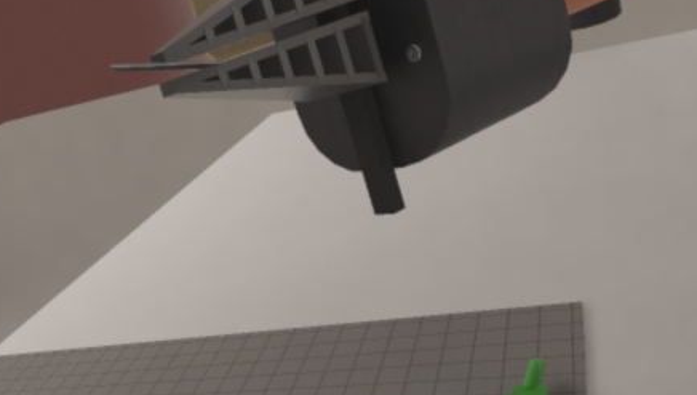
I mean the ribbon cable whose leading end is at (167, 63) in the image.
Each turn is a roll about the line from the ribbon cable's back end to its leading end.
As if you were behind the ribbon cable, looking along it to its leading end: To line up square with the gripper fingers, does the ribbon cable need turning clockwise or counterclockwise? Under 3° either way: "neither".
clockwise
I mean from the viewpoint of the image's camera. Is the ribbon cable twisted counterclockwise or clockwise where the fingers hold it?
clockwise
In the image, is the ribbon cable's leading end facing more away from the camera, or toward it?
toward
